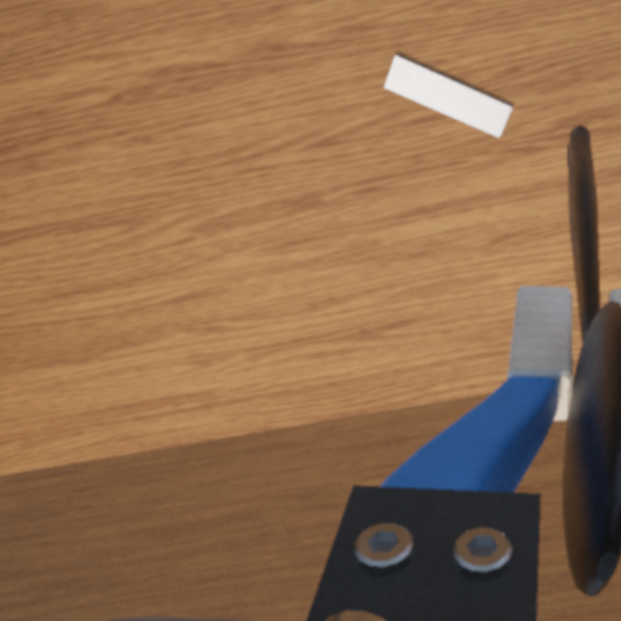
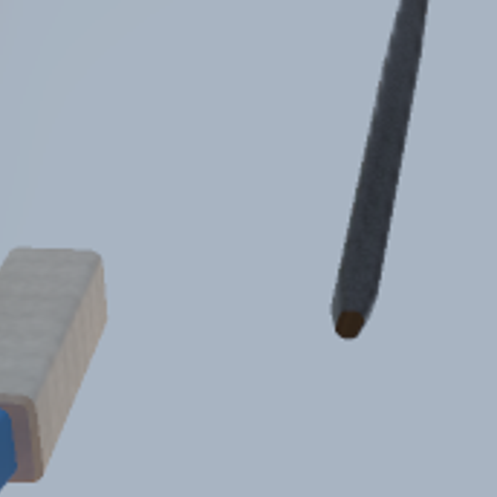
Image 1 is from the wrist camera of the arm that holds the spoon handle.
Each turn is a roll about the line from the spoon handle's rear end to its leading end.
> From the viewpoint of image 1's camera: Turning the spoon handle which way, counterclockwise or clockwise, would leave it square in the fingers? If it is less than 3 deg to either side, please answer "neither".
Counterclockwise
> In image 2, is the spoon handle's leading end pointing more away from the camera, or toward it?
Toward
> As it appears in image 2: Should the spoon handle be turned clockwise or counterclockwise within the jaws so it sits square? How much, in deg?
10 deg clockwise
